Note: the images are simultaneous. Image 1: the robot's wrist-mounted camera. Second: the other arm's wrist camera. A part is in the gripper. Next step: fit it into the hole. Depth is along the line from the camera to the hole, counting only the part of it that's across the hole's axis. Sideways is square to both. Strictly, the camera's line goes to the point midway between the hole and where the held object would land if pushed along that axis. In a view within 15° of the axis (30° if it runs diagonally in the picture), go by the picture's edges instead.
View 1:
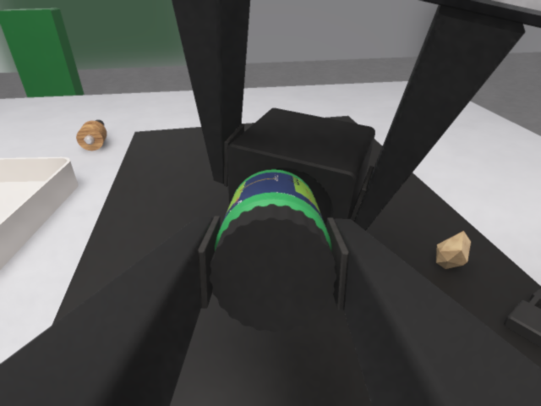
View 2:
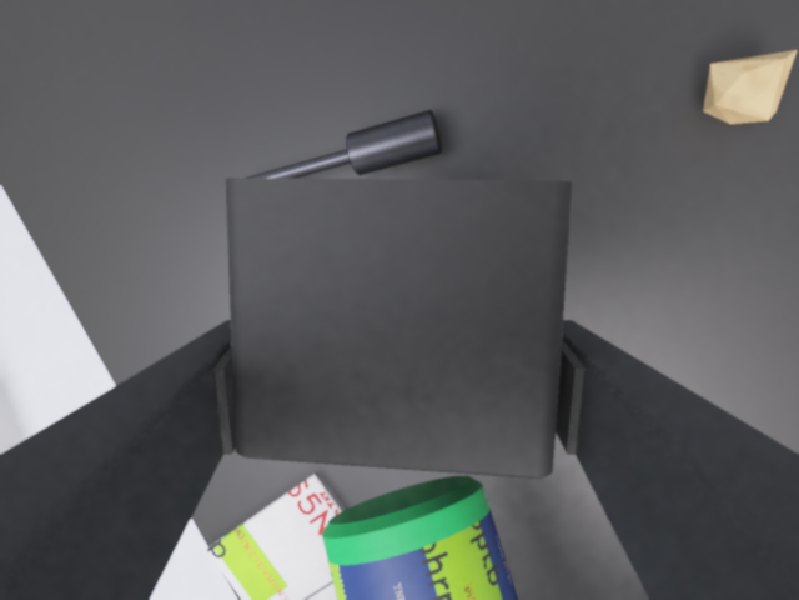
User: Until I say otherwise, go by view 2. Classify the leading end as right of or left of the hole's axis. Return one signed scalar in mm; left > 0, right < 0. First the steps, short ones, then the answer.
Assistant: Leading end at [400, 498], hole at [417, 420]
Gap along the axis ≈ 15.2 mm
Pushed straight in, it lands at [401, 432]
Its miss has a component of 16.2 px left
Scale that way ≈ 4.57 px/mm
Offset = 16.2 / 4.57 = 3.5 mm
=> 3.5
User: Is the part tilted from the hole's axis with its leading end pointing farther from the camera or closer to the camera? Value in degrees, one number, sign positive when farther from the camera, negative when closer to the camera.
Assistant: 22
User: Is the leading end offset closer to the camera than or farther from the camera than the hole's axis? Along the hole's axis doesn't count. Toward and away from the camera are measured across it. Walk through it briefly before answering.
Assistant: View 2: leading end at [400, 498], hole at [417, 420]
View 1: leading end at [273, 210], hole at [291, 206]
Let g be the gap along the axis, d the offset away from view 2's camera, and s the offset to the right in view 2
s ≈ -3.5 mm
In view 2 it looks 16.5 mm out along the axis: 0.93 g - 0.38 d - 0.01 s = 16.5
In view 1 it looks 5.5 mm out along the axis: 0.63 g + 0.75 d - 0.22 s = 5.5
Solving: g = 15.1 mm, d = -6.4 mm
=> Closer
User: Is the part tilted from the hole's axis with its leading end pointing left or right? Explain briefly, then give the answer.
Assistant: Leading end at [400, 498]
10 mm back along its center line: [413, 545]
If it were straight, that would be at [399, 540]
The difference has a component of 14.0 px right
At about 4.6 px/mm, that's 14.0 / 4.6 = 3.0 mm
Its back end leans asin(3.0 / 10) = 17° that way, so its leading end points left
=> Left
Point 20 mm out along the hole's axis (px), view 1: [275, 231]
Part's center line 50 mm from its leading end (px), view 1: [273, 264]
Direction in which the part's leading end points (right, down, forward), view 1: [0.01, -0.29, 0.96]
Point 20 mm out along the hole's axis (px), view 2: [415, 503]
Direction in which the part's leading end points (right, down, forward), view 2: [-0.28, -0.94, 0.21]
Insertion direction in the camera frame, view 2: [0.02, -0.99, -0.16]
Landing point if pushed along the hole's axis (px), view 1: [286, 192]
